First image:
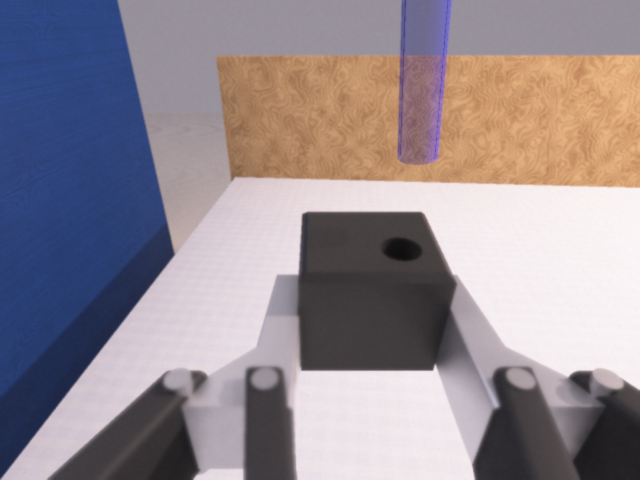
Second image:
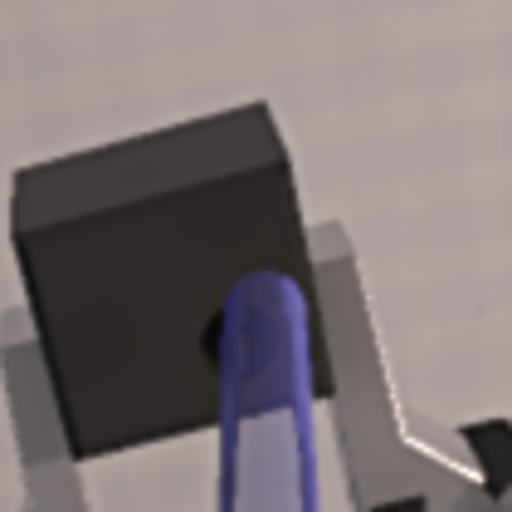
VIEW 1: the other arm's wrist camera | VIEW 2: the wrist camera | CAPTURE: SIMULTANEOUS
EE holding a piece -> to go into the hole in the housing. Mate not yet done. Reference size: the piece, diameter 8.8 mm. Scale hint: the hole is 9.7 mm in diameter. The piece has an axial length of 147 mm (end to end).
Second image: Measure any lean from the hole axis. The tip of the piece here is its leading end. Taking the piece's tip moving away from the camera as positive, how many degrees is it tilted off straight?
2°
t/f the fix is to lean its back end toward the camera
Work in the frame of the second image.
false
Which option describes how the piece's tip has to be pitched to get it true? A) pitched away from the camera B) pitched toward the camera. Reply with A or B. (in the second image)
B
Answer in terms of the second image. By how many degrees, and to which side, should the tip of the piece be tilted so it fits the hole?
5° to the left
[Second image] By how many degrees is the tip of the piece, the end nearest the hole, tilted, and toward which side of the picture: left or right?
5° to the right
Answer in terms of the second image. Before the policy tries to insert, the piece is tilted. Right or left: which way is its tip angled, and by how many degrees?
Right, 5 degrees
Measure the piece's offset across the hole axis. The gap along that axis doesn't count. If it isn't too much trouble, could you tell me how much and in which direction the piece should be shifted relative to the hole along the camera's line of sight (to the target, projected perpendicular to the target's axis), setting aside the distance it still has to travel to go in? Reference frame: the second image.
9.4 mm away from the camera
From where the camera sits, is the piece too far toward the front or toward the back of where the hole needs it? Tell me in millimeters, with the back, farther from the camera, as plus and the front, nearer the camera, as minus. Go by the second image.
-9.4 mm
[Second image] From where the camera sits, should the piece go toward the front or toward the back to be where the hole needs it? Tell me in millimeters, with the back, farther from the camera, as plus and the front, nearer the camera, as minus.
+9.4 mm
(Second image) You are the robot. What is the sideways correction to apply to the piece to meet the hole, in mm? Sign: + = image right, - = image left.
-3.6 mm
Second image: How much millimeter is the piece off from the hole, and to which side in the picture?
3.6 mm to the right
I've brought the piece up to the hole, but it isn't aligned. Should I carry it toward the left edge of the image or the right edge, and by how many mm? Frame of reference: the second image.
The left edge, 3.6 mm
